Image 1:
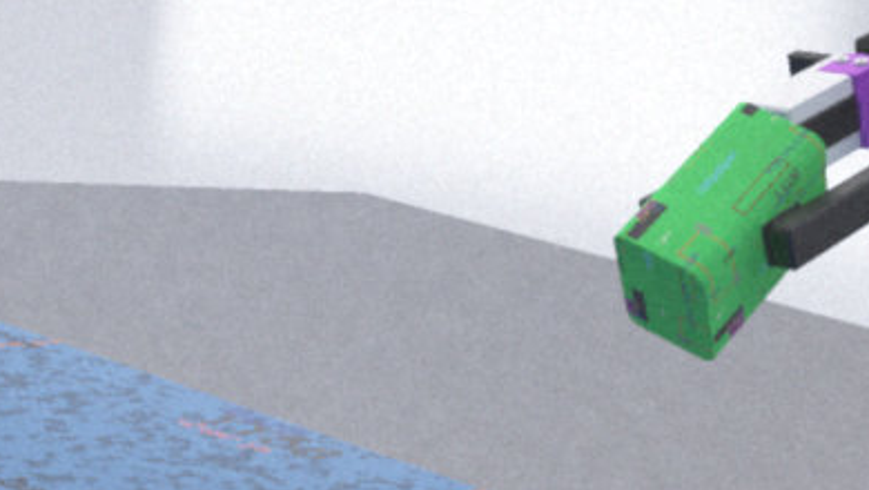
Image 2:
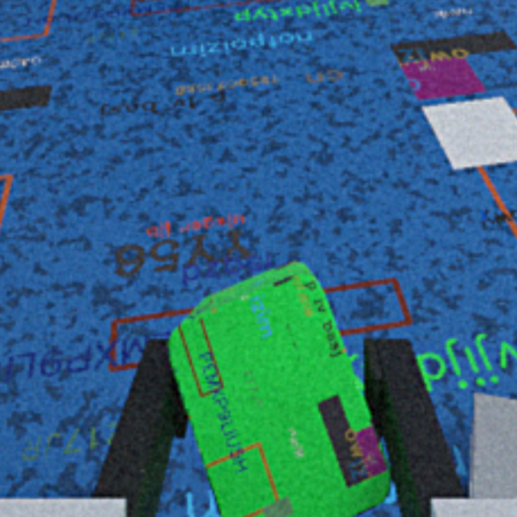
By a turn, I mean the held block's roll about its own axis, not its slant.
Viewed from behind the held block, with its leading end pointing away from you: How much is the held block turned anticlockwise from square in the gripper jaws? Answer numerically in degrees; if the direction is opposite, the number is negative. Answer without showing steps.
21
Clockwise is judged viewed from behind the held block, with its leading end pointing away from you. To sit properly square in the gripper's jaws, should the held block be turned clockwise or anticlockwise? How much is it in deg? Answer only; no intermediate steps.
clockwise, 21°
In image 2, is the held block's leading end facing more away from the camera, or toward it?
away
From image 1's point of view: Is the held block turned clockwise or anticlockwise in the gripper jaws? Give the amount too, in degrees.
clockwise, 21°
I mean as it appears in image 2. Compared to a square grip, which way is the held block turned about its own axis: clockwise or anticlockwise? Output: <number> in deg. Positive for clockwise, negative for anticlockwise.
-21
